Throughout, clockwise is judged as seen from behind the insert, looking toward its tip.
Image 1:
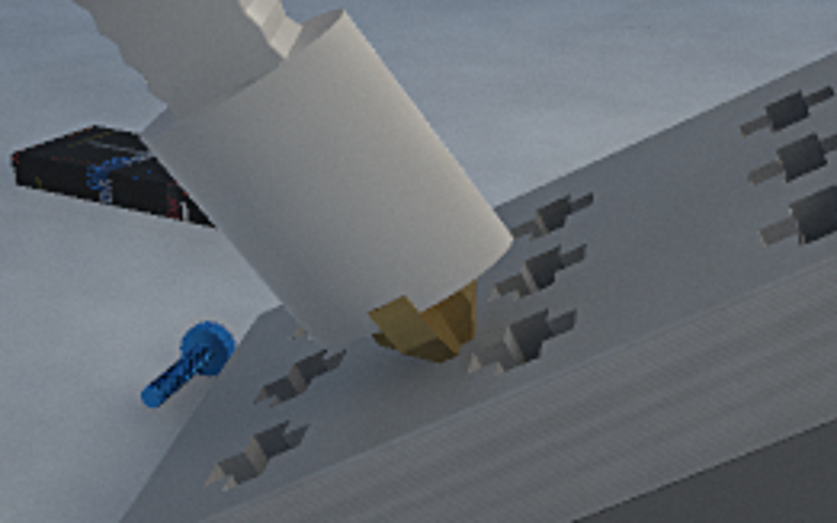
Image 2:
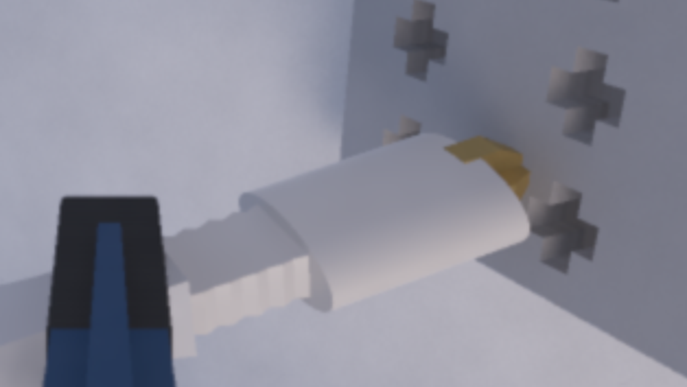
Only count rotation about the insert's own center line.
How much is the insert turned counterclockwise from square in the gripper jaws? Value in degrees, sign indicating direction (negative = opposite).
-7
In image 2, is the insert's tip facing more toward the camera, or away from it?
Away
